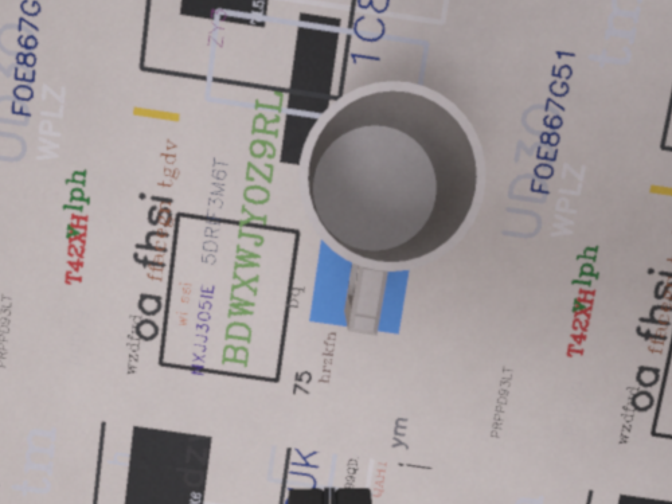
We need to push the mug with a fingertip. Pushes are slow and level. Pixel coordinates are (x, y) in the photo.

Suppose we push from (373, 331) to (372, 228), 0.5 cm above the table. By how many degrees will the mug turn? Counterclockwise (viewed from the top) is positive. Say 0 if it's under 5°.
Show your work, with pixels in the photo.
In the photo, it goes mostly up.
The center of mass is at (378, 199). Projected to the push's height, it's at (372, 201).
The push's line passes through the center of mass.
Pushing up, through the center of mass, slides it with almost no turn.
Answer: 0
